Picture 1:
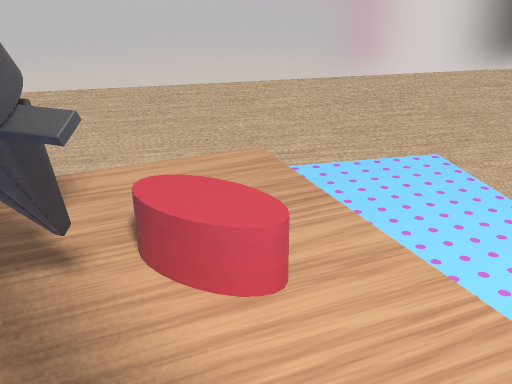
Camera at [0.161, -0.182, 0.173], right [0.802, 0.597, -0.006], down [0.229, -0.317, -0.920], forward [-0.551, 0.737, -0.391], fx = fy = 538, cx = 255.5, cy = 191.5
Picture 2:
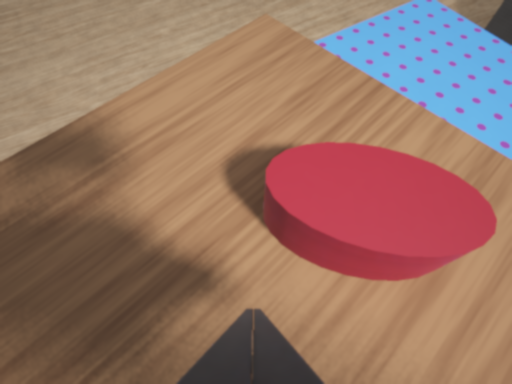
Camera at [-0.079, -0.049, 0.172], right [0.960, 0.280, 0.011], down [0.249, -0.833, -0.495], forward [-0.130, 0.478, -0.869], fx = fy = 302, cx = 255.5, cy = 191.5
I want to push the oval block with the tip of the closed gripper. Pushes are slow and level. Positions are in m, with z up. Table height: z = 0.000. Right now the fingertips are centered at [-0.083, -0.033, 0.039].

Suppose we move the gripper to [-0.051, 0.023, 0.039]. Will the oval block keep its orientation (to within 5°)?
Yes

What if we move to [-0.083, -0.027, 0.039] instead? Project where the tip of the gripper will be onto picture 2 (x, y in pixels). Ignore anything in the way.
[257, 303]

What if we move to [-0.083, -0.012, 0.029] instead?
[265, 274]

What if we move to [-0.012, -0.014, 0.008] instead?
[400, 330]

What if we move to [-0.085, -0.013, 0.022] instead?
[260, 278]
